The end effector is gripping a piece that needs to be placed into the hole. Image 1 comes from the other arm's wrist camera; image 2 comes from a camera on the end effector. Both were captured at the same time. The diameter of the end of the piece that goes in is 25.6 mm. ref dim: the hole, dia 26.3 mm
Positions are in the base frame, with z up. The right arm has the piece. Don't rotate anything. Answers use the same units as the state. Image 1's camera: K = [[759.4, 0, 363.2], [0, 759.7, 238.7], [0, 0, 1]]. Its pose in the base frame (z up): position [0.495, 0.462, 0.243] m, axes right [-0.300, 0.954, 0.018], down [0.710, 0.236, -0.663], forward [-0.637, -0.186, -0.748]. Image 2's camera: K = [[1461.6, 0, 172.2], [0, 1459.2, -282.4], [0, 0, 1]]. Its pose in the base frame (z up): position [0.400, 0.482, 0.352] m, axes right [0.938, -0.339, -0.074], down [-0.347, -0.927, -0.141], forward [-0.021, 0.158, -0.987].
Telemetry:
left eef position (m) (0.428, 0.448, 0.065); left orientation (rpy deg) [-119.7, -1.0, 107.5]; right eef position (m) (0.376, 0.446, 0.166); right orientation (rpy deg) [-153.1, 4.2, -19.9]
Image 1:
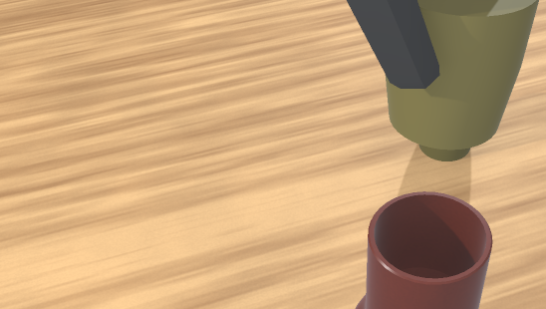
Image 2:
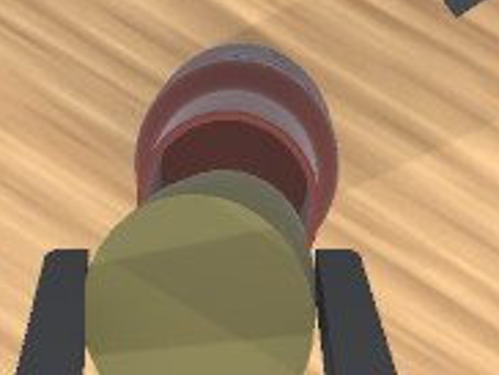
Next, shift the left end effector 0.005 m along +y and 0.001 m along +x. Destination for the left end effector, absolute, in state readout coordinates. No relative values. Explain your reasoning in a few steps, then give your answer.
Now at (0.428, 0.448, 0.065)
Move by (0.001, 0.005, 0.000)
x: 0.428 + 0.001 = 0.429
y: 0.448 + 0.005 = 0.453
z: 0.065 + 0.000 = 0.065
Answer: (0.429, 0.453, 0.065)
